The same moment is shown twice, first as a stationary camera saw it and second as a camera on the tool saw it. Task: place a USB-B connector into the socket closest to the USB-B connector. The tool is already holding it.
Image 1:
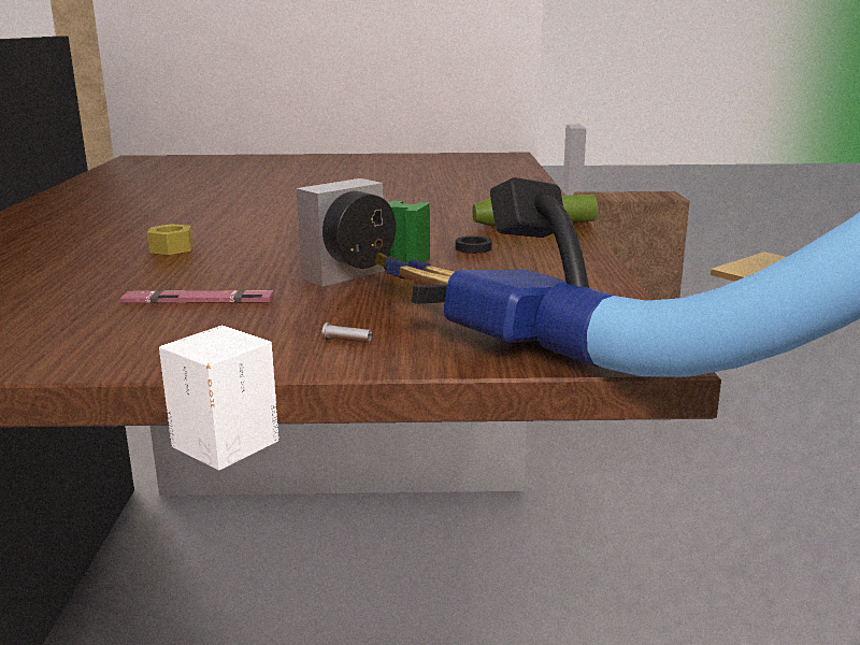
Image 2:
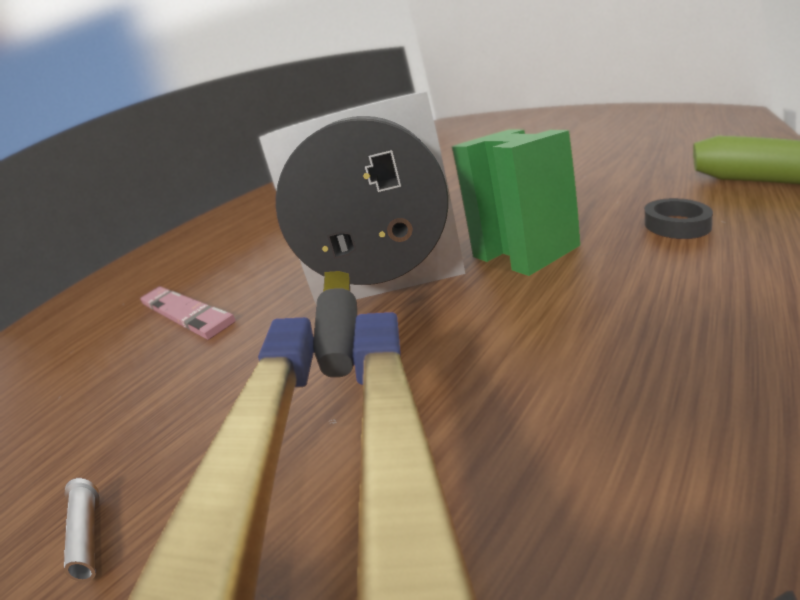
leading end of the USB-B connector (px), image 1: (379, 257)
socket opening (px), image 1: (358, 248)
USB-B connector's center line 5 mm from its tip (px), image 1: (383, 259)
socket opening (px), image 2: (342, 244)
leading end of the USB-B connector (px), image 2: (338, 281)
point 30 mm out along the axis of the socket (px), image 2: (334, 277)
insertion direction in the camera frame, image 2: [-0.05, -0.46, 0.89]
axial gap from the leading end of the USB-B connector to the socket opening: 28 mm
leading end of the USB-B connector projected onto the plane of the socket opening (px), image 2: (344, 250)
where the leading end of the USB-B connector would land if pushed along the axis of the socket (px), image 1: (358, 251)
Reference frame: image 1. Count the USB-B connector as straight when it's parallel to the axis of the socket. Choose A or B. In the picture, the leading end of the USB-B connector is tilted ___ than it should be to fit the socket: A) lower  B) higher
B
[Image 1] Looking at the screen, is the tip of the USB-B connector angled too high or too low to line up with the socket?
Too high
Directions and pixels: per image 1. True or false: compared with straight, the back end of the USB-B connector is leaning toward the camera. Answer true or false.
false
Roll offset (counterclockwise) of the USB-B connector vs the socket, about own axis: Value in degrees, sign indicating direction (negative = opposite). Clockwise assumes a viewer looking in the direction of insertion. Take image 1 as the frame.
-11
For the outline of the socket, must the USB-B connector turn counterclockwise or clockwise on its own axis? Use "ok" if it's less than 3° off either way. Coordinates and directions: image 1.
counterclockwise
